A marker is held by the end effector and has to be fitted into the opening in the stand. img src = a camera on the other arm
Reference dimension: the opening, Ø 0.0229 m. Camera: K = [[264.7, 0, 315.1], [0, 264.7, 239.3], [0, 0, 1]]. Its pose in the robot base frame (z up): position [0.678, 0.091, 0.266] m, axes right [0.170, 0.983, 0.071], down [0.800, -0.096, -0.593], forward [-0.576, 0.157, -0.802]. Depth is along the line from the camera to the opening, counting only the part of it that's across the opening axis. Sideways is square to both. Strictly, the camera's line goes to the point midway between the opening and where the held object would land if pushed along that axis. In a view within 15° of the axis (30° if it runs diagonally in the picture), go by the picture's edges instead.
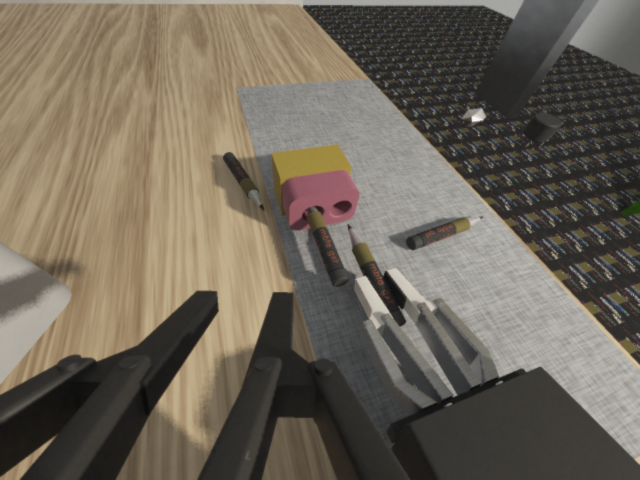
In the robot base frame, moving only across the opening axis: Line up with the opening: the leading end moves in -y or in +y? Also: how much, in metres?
-y, 0.0001 m
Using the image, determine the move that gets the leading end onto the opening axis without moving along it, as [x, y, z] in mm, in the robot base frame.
[0.0, -0.1, 0.9]
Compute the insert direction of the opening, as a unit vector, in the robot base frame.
[-0.99, -0.14, 0.00]
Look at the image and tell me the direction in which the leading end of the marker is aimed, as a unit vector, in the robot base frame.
[-0.99, -0.13, 0.00]
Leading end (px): (347,224)
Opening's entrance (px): (340,209)
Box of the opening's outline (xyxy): [330, 201, 350, 216]
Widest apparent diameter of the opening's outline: 22 px
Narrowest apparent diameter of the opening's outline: 13 px
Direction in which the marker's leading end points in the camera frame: [-0.30, -0.78, 0.55]
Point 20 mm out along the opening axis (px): (347,223)
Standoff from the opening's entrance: 0.0204 m
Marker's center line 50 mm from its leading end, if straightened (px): (368,265)
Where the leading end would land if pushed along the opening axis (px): (340,209)
